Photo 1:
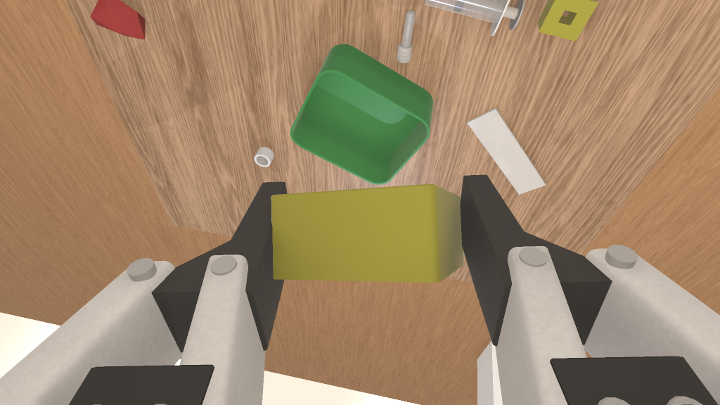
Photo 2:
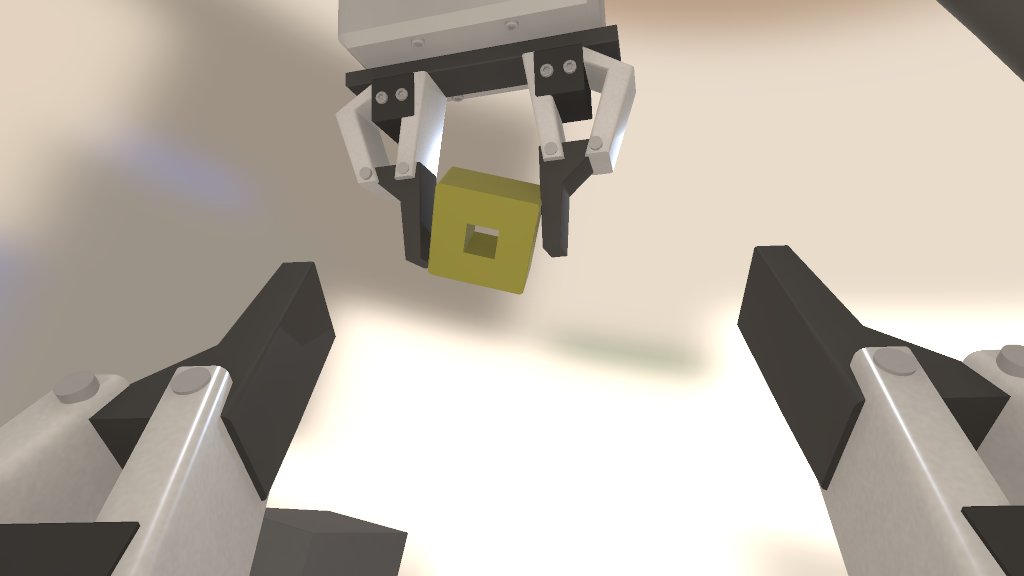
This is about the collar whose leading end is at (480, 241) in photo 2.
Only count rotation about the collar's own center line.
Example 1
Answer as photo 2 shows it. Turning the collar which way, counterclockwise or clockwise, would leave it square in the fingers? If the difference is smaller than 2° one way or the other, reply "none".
counterclockwise

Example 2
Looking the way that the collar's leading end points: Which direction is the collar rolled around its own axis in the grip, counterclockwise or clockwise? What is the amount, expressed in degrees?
20° counterclockwise
